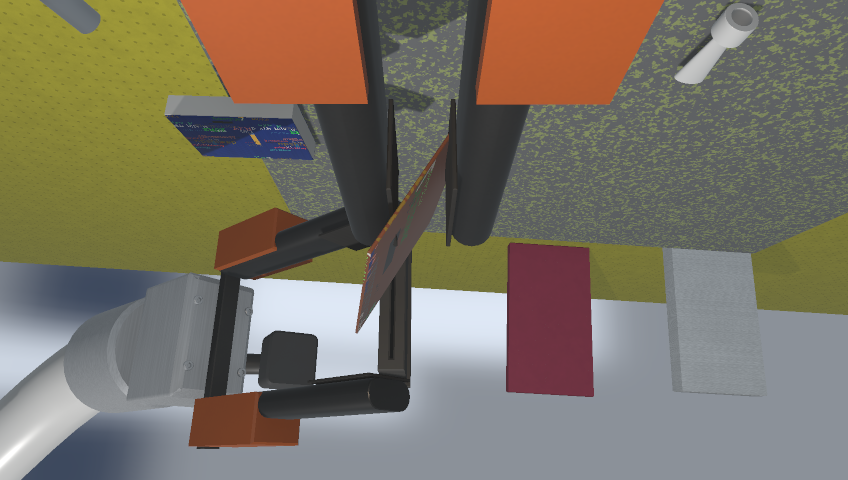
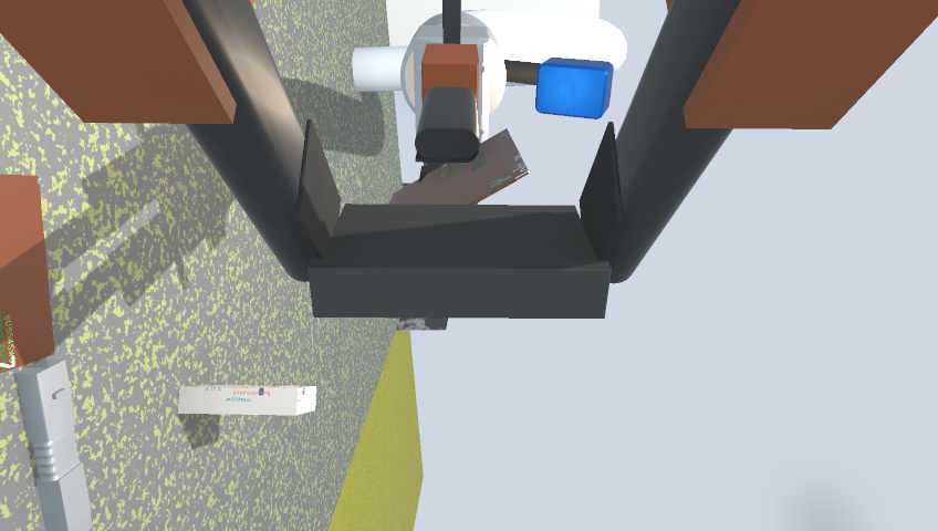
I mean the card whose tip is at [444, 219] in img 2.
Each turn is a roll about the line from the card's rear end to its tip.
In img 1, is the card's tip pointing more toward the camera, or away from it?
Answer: Away
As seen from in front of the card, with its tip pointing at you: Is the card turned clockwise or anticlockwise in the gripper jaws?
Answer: Anticlockwise
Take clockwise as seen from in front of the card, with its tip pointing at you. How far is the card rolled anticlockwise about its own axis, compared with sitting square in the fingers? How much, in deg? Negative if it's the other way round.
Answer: 30
